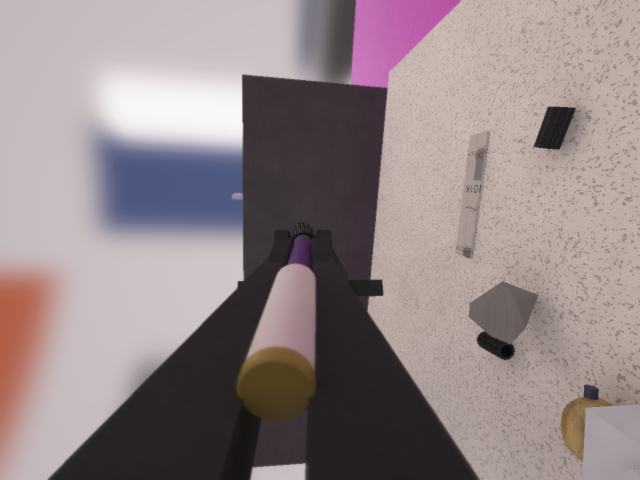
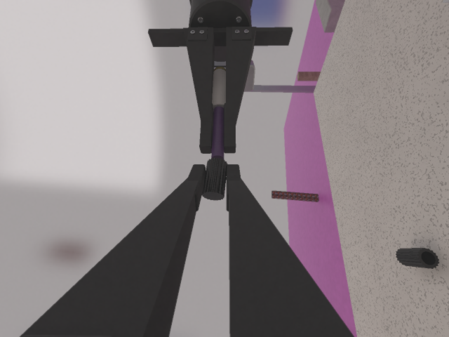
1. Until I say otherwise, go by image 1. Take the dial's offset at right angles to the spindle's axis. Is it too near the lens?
No

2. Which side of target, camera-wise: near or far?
Far.

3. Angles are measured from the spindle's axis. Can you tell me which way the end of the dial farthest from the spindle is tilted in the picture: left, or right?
Left
